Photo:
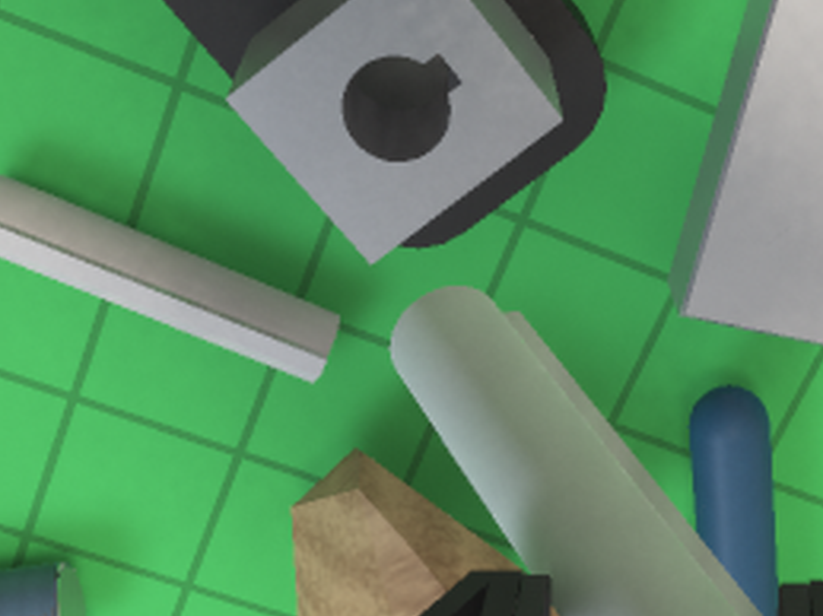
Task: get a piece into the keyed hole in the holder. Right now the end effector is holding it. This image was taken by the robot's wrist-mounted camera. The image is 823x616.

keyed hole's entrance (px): (396, 109)
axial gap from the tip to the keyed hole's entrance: 43.5 mm
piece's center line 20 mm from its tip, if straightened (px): (447, 445)
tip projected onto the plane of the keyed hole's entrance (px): (444, 177)
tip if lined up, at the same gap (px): (384, 255)

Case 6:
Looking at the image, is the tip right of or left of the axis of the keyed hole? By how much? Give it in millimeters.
5.3 mm right

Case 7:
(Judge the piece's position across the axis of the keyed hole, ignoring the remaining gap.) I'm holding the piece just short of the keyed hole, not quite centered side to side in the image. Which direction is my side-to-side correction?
Leftward.

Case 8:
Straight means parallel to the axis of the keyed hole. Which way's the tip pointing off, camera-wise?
Toward the camera.

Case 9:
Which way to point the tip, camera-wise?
Away from the camera.

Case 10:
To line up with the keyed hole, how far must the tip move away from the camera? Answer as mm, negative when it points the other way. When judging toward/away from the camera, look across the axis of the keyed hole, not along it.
-7.0

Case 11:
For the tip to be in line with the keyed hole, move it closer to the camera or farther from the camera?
closer

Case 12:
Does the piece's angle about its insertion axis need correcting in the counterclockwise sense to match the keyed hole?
Yes.

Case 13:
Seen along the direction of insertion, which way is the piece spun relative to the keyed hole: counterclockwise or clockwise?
It's spun clockwise.

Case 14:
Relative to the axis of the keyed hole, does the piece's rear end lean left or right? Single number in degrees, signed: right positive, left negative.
21

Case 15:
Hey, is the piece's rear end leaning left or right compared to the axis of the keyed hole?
right
